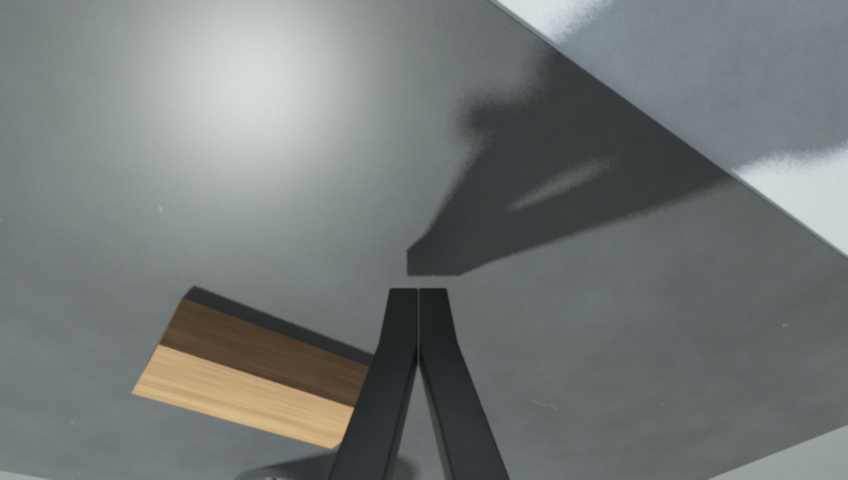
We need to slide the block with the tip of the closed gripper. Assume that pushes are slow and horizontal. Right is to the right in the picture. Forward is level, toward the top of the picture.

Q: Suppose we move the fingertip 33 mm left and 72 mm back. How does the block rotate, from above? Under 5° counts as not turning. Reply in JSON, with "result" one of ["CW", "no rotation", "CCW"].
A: {"result": "CW"}

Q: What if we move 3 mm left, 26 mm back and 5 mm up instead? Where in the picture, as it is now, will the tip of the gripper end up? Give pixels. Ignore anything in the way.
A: (409, 364)
